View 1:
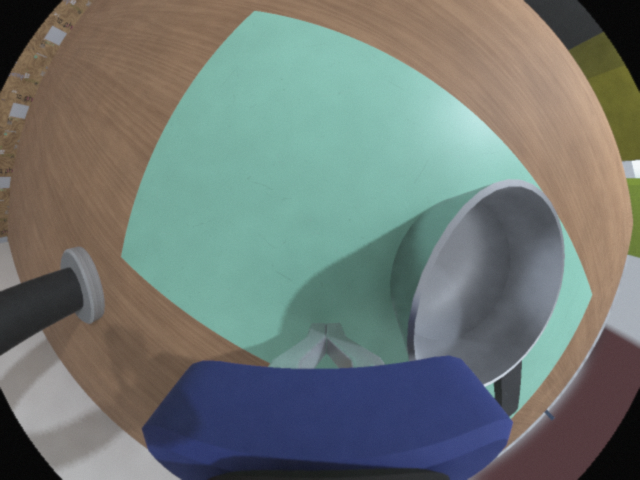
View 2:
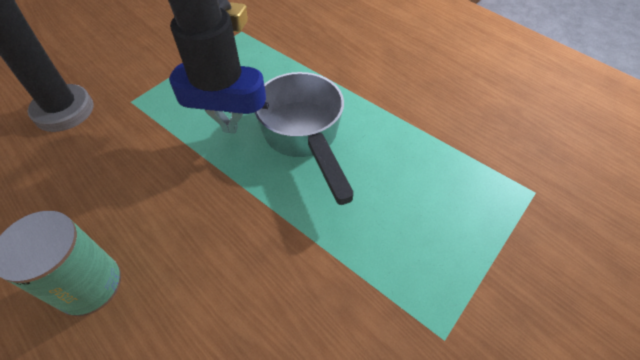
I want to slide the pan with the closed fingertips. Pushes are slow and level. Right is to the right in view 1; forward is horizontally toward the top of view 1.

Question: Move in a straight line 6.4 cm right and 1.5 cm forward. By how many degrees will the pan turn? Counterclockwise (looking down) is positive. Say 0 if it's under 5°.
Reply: 0
